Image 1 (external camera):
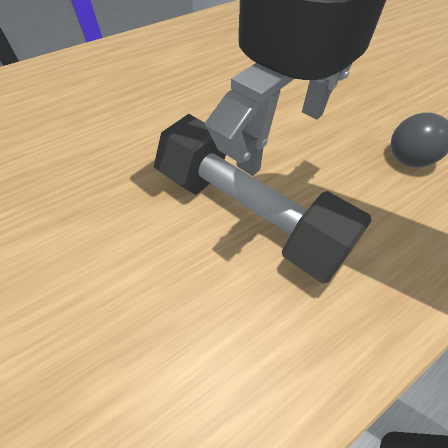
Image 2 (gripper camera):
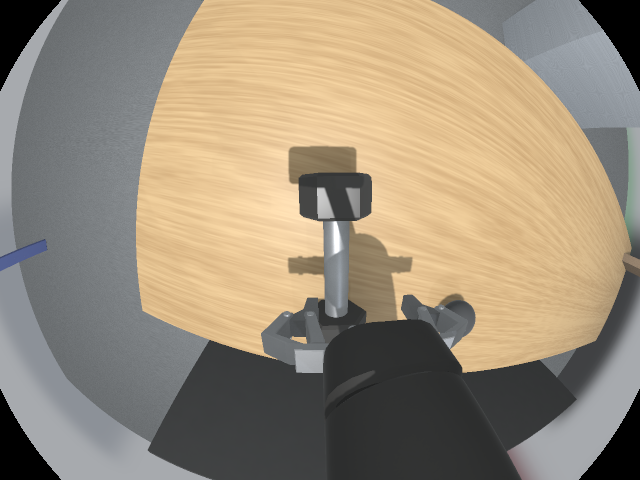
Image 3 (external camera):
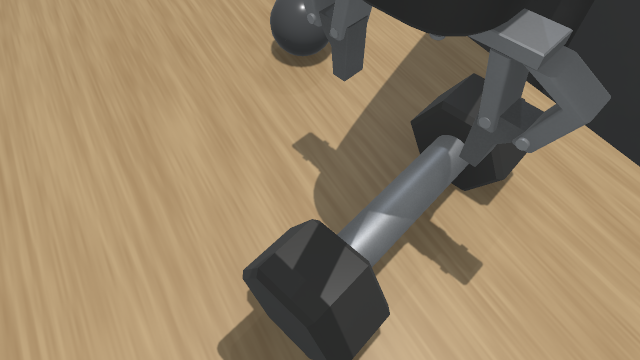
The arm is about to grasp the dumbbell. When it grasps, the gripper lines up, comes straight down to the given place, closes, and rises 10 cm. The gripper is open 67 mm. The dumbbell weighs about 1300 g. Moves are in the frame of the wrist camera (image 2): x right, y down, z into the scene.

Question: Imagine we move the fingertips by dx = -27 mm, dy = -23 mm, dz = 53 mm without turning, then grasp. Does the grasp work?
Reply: Yes.

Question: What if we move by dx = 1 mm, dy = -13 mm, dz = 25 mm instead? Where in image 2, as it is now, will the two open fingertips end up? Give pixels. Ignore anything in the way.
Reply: (319, 282) and (393, 281)

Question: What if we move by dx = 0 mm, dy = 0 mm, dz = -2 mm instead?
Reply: (318, 306) and (402, 303)

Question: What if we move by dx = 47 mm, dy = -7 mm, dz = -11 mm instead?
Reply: (382, 298) and (457, 292)

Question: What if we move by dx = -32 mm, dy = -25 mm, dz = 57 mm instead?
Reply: (286, 263) and (353, 264)
